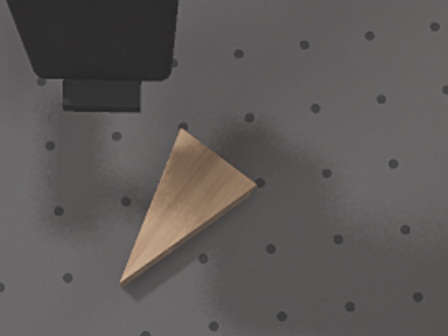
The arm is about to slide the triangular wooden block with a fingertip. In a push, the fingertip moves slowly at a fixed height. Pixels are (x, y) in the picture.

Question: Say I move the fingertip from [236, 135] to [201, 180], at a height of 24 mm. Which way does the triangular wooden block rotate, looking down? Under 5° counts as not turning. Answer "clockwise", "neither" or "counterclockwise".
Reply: neither
